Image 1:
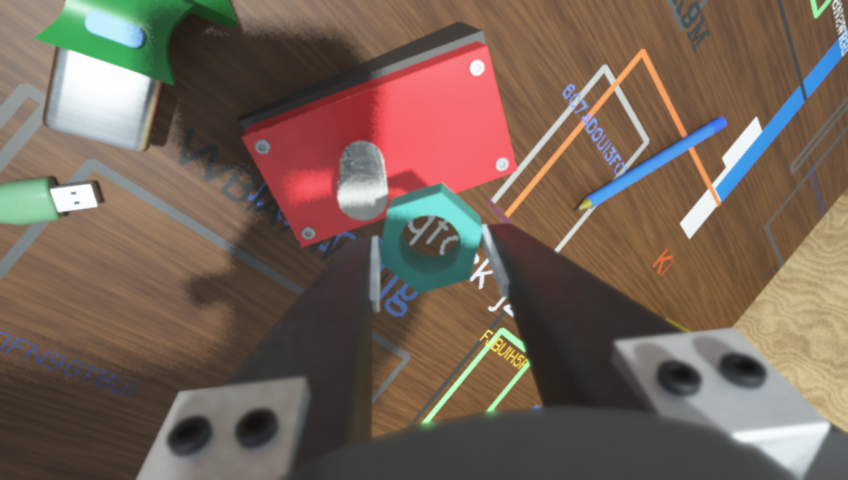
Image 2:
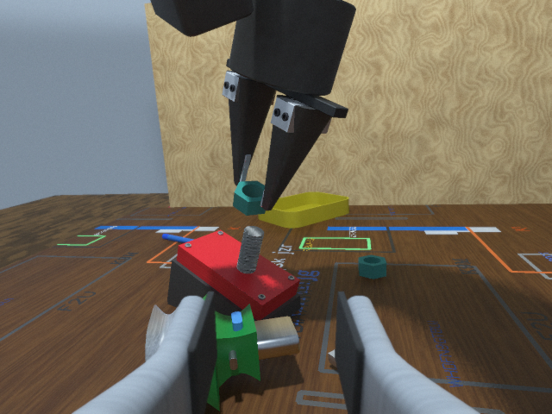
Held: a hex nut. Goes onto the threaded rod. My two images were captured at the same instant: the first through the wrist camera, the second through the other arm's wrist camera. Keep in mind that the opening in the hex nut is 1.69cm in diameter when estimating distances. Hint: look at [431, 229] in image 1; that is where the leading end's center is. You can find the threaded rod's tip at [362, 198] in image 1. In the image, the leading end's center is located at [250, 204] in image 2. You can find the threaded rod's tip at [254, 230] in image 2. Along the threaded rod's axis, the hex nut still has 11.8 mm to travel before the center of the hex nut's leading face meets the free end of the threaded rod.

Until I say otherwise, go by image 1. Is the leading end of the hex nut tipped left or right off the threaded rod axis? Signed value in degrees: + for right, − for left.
8
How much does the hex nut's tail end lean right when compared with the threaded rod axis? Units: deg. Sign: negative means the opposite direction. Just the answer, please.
-8
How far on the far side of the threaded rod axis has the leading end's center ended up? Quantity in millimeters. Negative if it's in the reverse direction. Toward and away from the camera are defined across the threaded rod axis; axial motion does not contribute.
7.9
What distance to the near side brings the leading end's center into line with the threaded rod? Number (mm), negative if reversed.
7.9
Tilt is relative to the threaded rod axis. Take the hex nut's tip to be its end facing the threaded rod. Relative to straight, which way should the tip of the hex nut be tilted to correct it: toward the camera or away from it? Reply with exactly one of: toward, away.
toward
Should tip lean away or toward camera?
toward
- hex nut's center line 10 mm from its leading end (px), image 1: [430, 240]
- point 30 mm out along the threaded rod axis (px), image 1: [363, 247]
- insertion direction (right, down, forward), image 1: [-0.12, -0.48, 0.87]
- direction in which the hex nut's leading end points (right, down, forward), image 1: [0.05, -0.33, 0.94]
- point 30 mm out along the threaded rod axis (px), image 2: [262, 195]
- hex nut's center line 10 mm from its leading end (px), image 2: [252, 194]
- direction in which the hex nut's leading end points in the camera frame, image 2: [-0.16, 0.77, 0.62]
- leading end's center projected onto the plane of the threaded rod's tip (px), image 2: [248, 217]
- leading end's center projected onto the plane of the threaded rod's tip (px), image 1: [426, 212]
